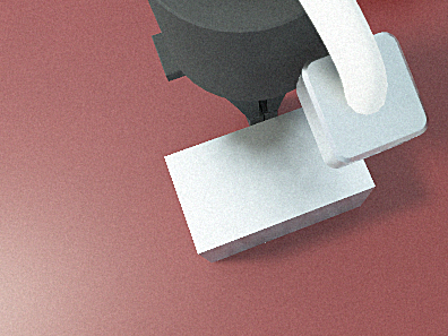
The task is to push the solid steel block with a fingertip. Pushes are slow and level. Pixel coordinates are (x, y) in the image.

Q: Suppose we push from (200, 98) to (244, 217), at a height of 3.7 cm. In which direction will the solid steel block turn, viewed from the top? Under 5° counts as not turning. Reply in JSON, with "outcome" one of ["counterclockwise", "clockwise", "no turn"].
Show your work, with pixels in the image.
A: In the image, it goes mostly down.
The center of mass is at (270, 183). Projected to the push's height, it's at (269, 177).
The push's line passes left of the center of mass.
Pushing down, left of the center of mass, turns it counterclockwise.
Answer: {"outcome": "counterclockwise"}
